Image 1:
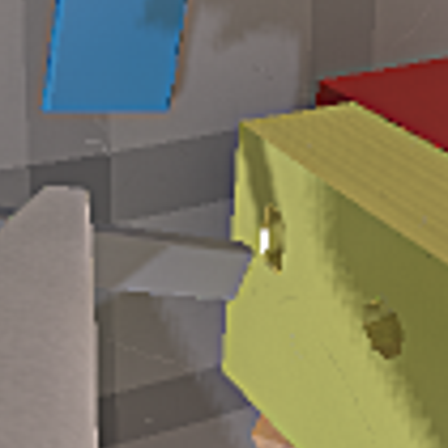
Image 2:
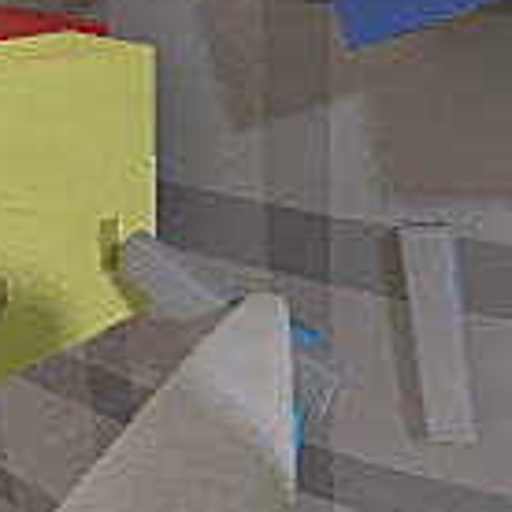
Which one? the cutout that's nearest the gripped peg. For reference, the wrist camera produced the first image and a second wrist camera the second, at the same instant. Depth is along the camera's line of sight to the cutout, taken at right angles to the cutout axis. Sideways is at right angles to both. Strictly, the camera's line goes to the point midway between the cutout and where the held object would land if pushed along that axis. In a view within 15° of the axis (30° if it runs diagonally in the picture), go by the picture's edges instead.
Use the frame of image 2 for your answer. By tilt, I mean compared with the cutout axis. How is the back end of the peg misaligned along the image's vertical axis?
Tilted down

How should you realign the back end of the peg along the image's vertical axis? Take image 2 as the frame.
Tilt it up

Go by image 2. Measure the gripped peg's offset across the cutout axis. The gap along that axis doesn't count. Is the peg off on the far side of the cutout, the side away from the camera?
No

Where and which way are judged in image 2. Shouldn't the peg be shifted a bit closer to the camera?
No
